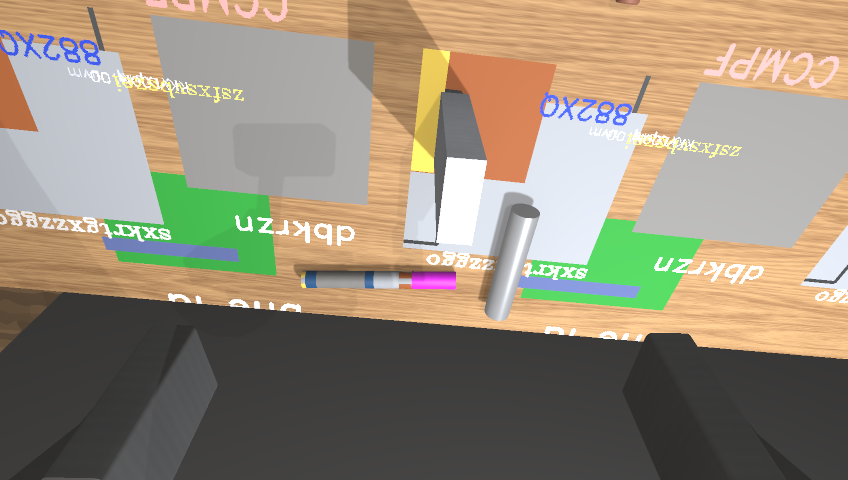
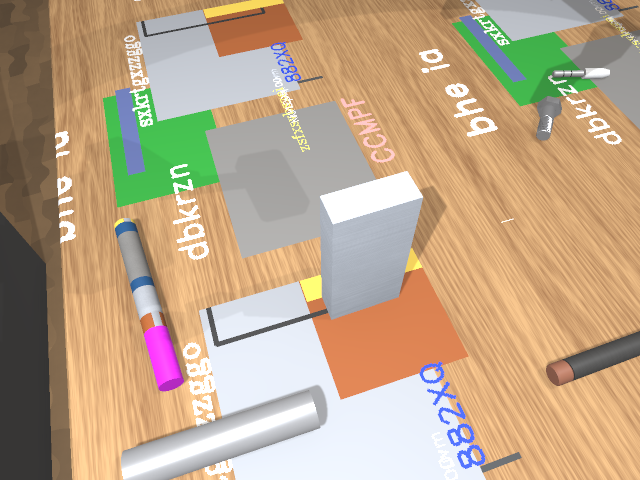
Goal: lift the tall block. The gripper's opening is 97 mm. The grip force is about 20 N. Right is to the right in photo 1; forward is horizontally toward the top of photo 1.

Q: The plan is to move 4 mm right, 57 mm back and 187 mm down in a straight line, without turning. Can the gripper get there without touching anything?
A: Yes
